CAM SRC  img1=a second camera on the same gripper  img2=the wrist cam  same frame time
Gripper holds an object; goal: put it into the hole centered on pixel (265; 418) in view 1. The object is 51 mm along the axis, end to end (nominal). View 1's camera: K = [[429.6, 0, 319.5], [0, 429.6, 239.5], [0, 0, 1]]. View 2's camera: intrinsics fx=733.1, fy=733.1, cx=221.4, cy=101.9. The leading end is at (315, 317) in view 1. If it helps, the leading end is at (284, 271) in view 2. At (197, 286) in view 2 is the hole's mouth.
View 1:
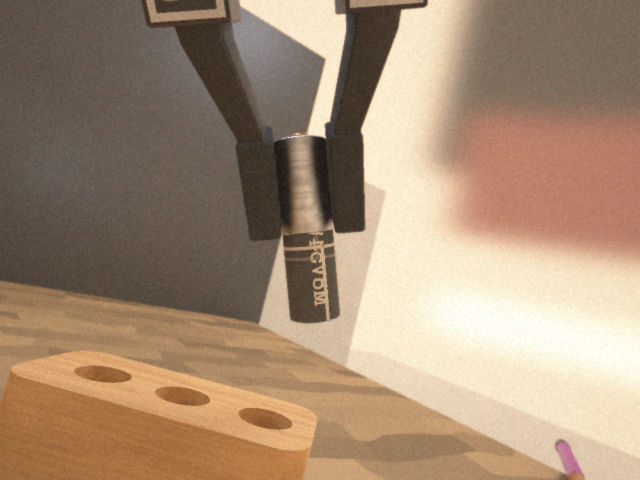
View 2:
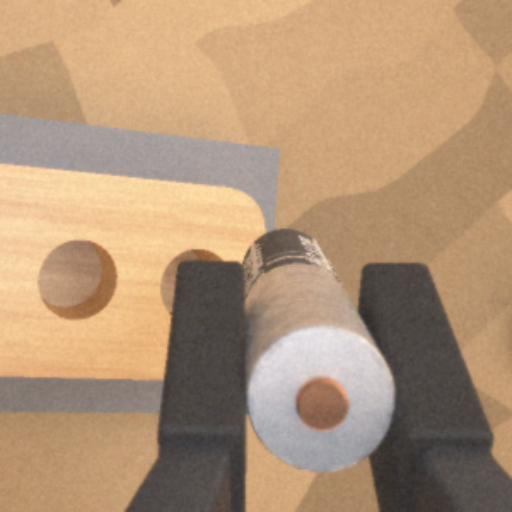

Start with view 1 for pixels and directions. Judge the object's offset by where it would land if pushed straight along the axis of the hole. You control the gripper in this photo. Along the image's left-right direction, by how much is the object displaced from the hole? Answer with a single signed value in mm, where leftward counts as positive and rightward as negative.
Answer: -7 mm
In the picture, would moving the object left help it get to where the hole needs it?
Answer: Yes
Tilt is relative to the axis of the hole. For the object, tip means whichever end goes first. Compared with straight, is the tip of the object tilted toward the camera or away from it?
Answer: The tip is tilted 10° away from the camera.
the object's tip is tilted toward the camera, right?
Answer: no
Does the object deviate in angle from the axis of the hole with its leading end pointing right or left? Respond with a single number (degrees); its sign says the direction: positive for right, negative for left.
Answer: 19
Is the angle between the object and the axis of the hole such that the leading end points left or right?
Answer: Right
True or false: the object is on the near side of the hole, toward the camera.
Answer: False
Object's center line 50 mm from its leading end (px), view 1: (299, 139)
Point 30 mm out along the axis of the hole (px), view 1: (292, 307)
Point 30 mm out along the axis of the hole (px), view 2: (249, 305)
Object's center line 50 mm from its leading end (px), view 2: (321, 400)
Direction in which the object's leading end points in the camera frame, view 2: [0.02, -0.01, 1.00]
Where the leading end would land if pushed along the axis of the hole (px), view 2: (229, 260)
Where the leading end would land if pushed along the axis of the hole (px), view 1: (290, 418)
